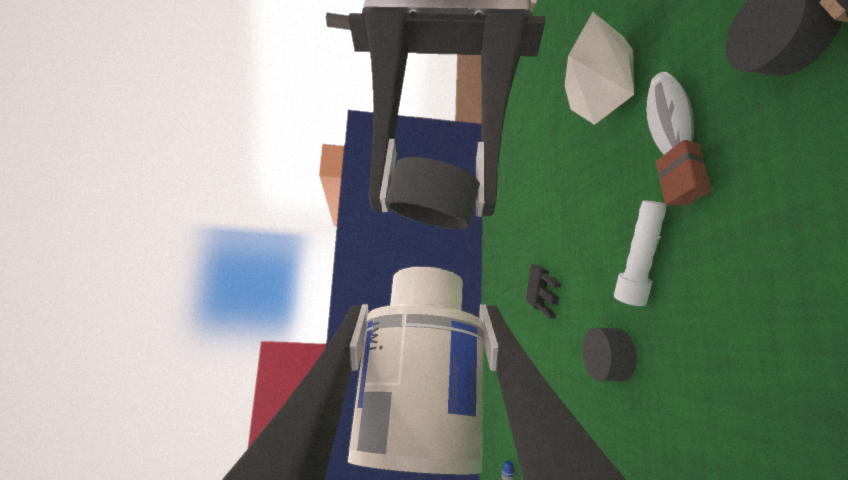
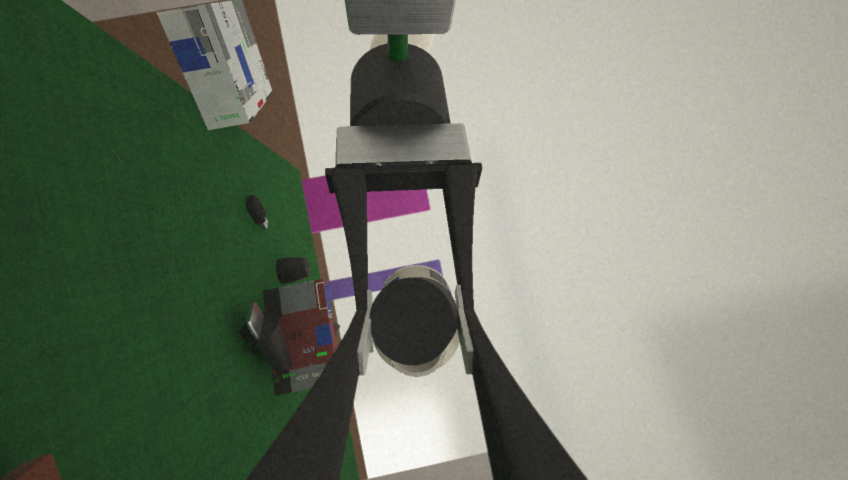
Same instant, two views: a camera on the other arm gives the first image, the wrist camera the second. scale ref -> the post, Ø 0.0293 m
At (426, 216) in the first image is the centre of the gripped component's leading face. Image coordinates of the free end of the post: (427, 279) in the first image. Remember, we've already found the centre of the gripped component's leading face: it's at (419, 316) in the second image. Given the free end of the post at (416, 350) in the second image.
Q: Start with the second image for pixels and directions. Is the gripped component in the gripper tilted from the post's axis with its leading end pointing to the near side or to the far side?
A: far side
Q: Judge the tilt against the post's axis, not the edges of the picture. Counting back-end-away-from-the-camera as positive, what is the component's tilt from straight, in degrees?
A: -16.4 degrees
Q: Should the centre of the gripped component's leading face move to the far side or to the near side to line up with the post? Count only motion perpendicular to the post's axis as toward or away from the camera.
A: far side
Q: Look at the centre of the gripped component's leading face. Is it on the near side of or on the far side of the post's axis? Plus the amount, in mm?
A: near side, 24.4 mm
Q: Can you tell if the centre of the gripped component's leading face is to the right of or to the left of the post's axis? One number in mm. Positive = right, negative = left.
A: 1.4
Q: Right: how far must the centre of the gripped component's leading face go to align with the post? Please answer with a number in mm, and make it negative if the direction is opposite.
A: -1.4
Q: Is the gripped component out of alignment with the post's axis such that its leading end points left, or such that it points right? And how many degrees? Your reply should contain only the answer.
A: right, 11.5 degrees
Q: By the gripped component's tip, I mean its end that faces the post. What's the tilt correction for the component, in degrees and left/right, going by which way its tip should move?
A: 11.5° left
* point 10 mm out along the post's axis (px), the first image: (429, 257)
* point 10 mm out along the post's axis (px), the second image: (417, 360)
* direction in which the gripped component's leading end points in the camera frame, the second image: [0.18, 0.07, 0.98]
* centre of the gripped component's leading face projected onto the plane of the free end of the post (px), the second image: (418, 302)
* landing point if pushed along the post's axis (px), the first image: (423, 256)
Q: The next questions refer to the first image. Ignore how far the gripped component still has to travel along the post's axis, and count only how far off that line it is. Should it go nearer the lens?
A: No
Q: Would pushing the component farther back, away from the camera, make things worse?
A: No
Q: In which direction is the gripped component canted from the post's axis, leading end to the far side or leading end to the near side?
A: far side
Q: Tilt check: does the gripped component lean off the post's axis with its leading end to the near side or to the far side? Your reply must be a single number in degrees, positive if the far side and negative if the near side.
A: 16.8
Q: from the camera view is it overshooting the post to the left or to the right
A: to the left
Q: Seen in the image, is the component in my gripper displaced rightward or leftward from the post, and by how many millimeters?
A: Leftward, 2.3 mm
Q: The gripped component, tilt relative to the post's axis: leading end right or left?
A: left
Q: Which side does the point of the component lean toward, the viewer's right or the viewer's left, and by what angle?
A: The viewer's left, 10.9°
